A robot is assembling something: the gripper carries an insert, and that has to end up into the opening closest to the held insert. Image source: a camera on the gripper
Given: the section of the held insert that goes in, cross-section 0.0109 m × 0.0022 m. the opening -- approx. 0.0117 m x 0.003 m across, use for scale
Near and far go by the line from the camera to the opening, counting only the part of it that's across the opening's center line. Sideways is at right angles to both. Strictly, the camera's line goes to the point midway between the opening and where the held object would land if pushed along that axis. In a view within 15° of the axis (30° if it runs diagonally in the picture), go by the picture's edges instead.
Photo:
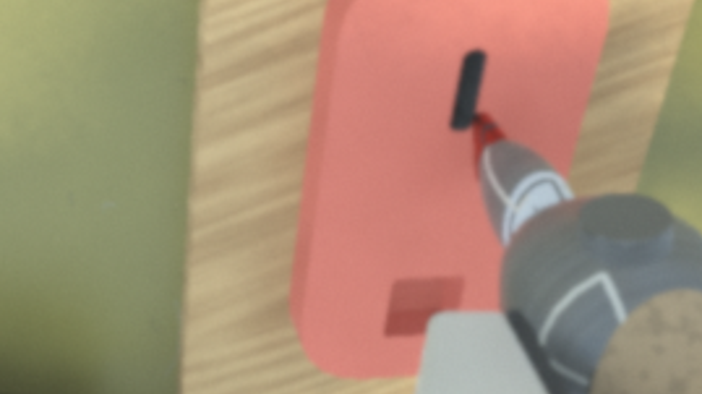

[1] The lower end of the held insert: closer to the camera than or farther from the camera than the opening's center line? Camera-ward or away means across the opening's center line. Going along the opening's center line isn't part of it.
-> Farther
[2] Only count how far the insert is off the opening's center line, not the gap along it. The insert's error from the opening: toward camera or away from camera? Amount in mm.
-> Away from camera, 7.1 mm.
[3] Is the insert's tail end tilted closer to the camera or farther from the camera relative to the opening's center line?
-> Closer
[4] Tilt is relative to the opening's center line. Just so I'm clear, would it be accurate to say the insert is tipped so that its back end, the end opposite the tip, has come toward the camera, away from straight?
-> Yes
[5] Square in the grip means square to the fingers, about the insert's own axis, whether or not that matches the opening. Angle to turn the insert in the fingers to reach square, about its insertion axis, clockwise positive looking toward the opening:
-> +13°
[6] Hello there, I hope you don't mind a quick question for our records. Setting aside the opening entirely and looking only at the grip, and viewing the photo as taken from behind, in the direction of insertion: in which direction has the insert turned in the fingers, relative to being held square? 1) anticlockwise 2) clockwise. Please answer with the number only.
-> 1
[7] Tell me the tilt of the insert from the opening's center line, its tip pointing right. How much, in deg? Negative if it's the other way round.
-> 0
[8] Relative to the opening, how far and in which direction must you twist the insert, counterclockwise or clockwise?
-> Twist it 13° clockwise.
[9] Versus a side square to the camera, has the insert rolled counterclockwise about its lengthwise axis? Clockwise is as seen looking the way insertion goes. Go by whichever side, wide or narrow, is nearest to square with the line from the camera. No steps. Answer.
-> No
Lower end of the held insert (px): (481, 146)
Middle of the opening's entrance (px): (467, 91)
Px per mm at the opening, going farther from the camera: 6.3
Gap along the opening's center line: 1.8 mm
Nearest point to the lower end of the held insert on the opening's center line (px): (473, 98)
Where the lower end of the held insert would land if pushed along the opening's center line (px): (476, 139)
